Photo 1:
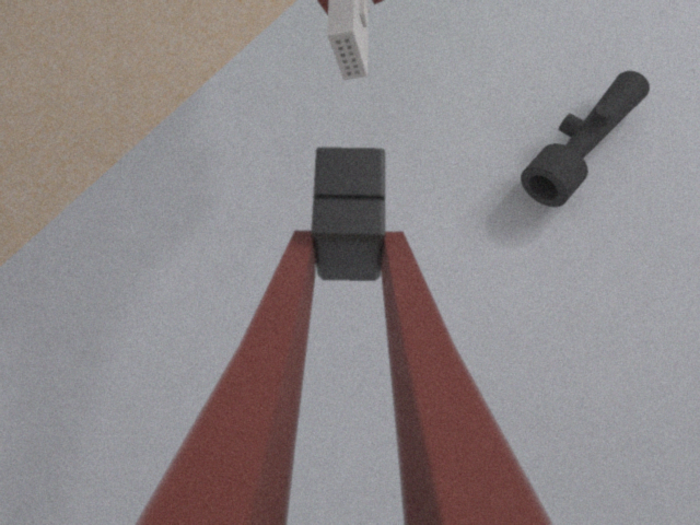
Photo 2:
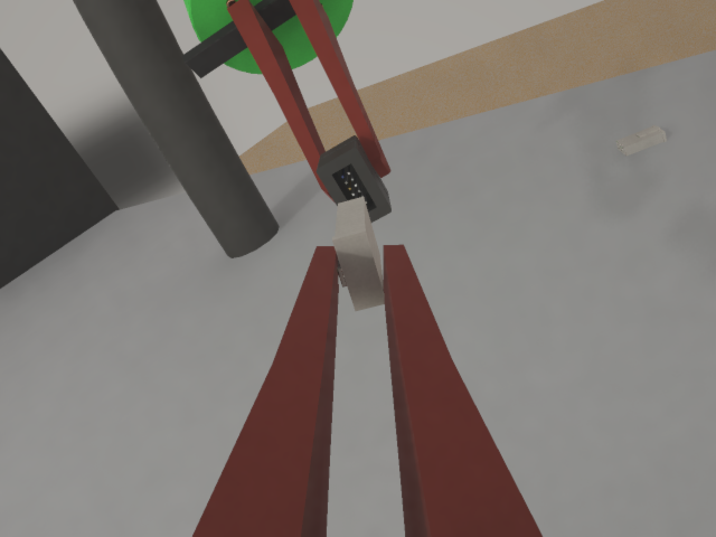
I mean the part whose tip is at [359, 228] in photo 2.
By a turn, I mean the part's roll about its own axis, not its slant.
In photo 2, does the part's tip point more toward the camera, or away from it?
Away
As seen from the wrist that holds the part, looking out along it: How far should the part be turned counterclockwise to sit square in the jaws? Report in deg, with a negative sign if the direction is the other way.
-15
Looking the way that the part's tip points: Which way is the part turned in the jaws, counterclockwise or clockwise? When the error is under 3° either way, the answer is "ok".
Counterclockwise
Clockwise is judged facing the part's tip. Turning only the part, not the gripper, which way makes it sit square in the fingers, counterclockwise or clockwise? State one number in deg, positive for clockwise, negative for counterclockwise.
-15
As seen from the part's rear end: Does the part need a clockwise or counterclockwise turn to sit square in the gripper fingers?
Clockwise
